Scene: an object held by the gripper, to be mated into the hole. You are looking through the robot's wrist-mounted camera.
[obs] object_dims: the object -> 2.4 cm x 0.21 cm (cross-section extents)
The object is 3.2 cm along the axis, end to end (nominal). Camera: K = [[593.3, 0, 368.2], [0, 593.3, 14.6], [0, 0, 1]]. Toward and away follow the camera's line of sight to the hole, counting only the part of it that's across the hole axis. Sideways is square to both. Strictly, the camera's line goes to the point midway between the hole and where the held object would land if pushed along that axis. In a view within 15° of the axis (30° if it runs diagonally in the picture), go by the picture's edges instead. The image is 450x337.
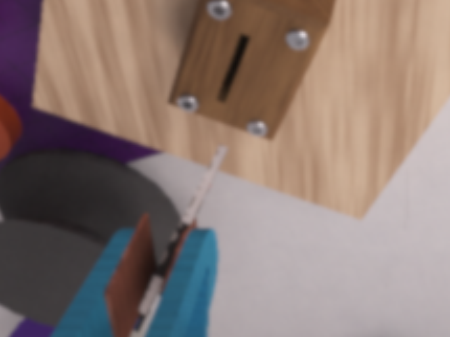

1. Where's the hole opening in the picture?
[232, 70]
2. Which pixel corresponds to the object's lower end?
[210, 175]
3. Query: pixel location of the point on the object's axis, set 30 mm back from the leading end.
[150, 295]
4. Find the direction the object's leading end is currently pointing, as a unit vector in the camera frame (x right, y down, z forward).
[0.17, -0.55, 0.82]
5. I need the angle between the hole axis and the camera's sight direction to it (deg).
44.7°
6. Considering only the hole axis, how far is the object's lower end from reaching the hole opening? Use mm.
20 mm
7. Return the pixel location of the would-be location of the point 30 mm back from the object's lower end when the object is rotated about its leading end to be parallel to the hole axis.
[161, 299]
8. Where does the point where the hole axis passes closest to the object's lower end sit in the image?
[206, 130]
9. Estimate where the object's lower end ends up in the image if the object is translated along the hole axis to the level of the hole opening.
[234, 114]
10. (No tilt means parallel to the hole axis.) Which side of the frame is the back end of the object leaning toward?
Left
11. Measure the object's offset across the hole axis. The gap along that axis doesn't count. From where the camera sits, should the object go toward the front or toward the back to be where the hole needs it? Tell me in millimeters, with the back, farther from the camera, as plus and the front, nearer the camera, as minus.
-15 mm
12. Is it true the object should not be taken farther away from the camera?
Yes
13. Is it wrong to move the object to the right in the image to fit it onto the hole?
Yes
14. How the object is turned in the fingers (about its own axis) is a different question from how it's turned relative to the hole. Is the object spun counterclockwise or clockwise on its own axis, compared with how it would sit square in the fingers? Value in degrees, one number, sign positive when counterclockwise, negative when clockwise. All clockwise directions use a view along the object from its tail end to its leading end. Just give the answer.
-24.9
